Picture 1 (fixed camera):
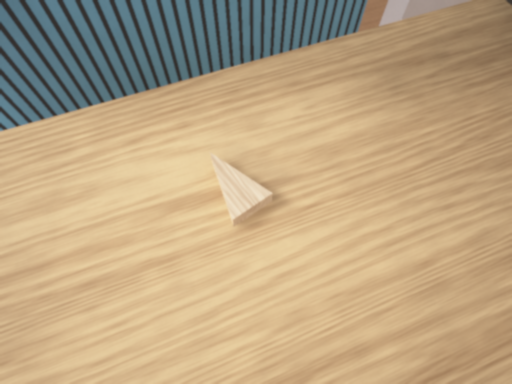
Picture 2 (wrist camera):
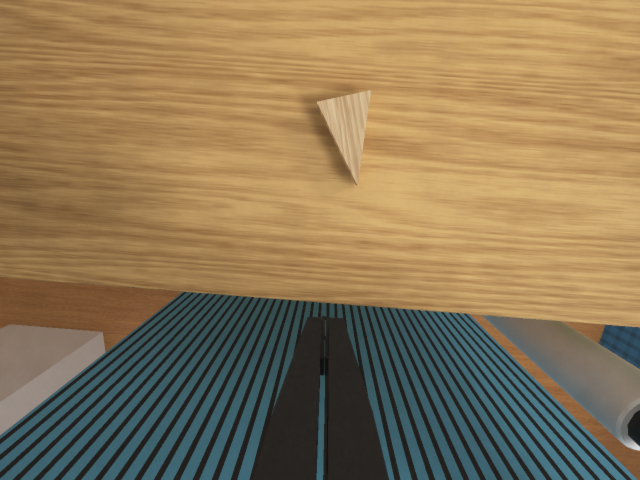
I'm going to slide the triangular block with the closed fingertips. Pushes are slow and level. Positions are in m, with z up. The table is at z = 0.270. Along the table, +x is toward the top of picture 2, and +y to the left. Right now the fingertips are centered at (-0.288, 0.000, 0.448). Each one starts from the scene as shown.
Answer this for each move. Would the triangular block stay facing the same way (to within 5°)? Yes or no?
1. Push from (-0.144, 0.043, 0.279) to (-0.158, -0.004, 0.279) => No
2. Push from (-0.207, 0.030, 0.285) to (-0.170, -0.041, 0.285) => No
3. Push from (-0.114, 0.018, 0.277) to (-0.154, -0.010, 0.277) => Yes
